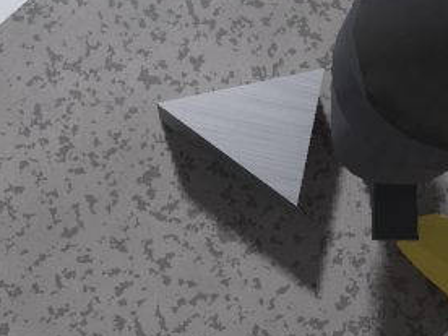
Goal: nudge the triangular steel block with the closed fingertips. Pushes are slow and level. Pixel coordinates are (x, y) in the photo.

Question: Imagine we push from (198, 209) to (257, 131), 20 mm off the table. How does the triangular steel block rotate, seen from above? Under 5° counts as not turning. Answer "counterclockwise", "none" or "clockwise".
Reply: none
